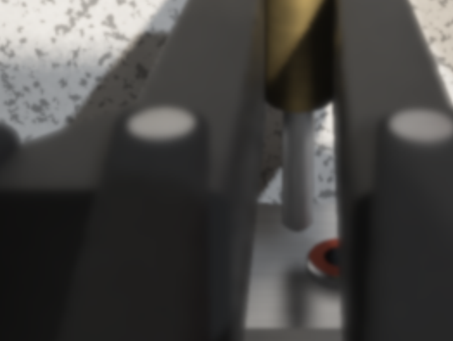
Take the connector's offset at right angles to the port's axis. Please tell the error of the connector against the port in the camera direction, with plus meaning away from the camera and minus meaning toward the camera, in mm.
+4.0 mm

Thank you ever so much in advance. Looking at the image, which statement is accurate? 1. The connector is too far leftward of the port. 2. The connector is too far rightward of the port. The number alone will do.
1

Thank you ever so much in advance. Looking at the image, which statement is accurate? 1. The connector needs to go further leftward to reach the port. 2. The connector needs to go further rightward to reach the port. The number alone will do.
2

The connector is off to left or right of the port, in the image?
Left
